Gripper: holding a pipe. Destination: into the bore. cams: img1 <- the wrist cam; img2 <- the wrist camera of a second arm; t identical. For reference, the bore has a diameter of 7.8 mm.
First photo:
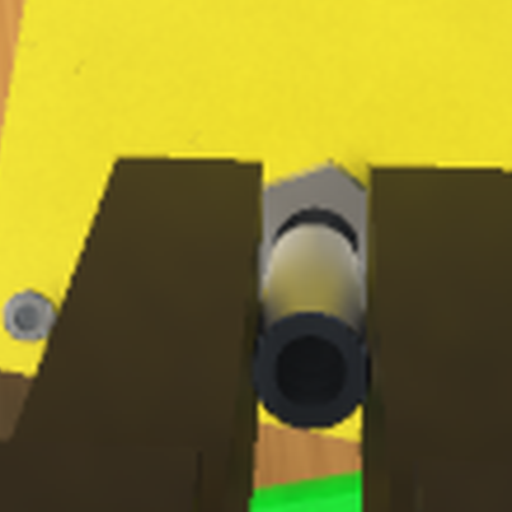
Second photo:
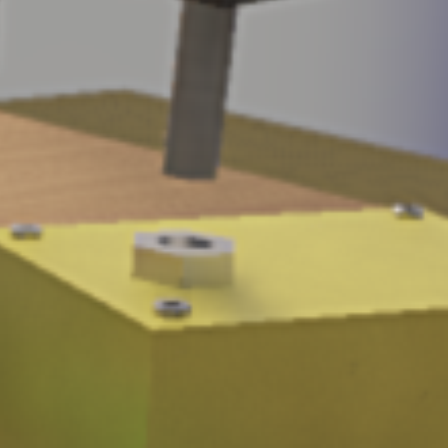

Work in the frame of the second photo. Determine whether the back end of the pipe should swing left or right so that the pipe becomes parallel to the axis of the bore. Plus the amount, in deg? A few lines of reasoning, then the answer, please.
Tip at (189, 175)
20 mm back along its center line: (207, 28)
If it were straight, that would be at (199, 27)
The difference has a component of 7.5 px right
At about 7.56 px/mm, that's 7.5 / 7.56 = 1.0 mm
Its back end leans asin(1.0 / 20) = 3° that way, so its tip points left
=> 3° left

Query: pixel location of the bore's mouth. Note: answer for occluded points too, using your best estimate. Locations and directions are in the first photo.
(316, 251)

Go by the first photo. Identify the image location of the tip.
(313, 269)

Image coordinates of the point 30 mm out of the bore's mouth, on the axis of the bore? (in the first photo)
(303, 316)

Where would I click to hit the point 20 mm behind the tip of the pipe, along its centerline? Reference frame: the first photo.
(312, 303)

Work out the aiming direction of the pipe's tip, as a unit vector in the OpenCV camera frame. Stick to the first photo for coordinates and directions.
[0.08, 0.03, 1.00]

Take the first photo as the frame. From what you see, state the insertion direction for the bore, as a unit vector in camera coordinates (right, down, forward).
[0.11, -0.01, 0.99]

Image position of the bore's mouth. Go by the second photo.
(184, 242)

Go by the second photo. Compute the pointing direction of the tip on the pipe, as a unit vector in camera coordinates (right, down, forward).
[-0.11, 0.98, 0.16]

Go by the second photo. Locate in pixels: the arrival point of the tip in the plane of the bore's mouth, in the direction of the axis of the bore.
(184, 242)

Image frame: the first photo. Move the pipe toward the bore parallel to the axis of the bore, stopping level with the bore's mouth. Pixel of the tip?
(316, 251)
